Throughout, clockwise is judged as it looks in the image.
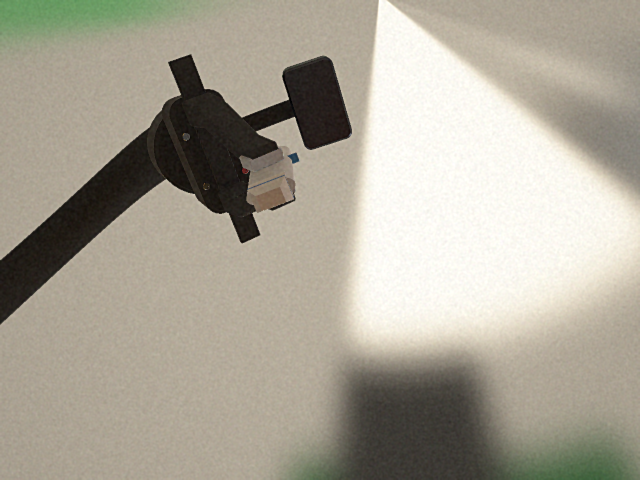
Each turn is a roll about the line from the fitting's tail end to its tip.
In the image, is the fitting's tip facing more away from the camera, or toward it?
Toward
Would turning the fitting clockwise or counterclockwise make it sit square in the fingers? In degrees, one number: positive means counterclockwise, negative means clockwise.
-2.9
